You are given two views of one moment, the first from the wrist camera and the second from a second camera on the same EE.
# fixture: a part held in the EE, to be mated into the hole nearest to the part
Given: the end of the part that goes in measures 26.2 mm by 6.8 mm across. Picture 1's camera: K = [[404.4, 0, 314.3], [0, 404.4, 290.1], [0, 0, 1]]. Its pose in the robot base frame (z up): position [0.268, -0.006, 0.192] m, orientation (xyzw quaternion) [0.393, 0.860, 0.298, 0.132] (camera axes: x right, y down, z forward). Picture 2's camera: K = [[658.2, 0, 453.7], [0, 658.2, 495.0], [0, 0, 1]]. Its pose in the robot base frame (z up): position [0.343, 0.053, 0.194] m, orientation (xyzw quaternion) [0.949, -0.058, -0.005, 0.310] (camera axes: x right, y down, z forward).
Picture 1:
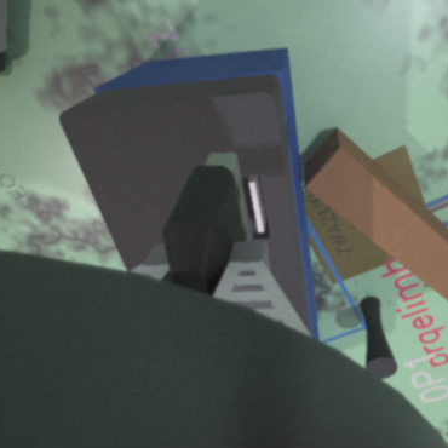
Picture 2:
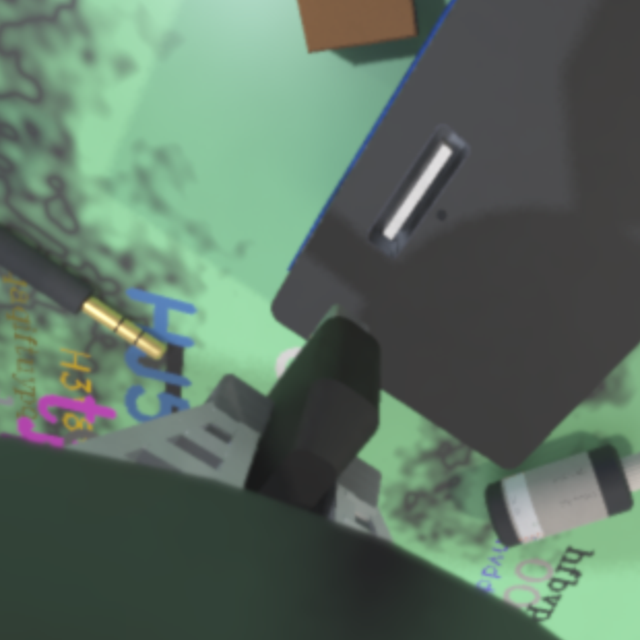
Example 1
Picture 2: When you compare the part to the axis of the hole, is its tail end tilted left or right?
right
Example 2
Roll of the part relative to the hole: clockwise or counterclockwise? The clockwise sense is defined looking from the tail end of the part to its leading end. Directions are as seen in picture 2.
clockwise
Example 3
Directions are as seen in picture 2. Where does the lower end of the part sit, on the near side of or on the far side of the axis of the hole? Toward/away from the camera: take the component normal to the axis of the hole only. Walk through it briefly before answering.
Picture 2: leading end at [306, 377], hole at [416, 194]
Picture 1: leading end at [231, 201], hole at [256, 209]
Let g be the gap along the axis, d the offset away from picture 2's camera, and s the offset to the right in picture 2
s ≈ -10.9 mm
In picture 2 it looks 28.9 mm out along the axis: 0.2 g + 0.96 d + 0.18 s = 28.9
In picture 1 it looks -0.2 mm out along the axis: 0.46 g - 0.67 d + 0.58 s = -0.2
Solving: g = 46.1 mm, d = 22.5 mm
So: far side
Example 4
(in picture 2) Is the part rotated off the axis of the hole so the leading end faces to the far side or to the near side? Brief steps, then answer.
If it were straight, the part would be seen about 28° from end-on
It's seen about 24° from end-on
Its tail end leans 28 - 24 = 4° to the near side, so its leading end points to the far side
So: far side
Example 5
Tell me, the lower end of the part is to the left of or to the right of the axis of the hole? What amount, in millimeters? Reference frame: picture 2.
left, 10.9 mm
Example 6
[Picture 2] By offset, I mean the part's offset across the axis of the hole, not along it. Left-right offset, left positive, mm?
10.9 mm
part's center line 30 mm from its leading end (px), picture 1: [208, 278]
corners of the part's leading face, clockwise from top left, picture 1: [207, 152], [236, 152], [252, 243], [227, 243]
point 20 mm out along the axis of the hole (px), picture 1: [250, 235]
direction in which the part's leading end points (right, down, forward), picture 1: [0.00, -0.67, 0.74]
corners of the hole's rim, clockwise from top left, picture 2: [441, 123], [471, 148], [393, 259], [365, 237]
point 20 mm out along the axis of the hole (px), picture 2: [414, 219]
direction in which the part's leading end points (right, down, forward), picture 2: [-0.09, -0.55, 0.83]
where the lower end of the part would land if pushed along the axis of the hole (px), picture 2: [339, 284]
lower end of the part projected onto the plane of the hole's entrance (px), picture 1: [252, 143]
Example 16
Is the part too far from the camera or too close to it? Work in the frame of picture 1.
Too close to the camera, by 23.8 mm.
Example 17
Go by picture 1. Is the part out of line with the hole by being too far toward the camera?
Yes
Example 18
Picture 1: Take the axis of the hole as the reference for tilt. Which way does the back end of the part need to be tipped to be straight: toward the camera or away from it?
The back end needs to be tipped toward the camera.
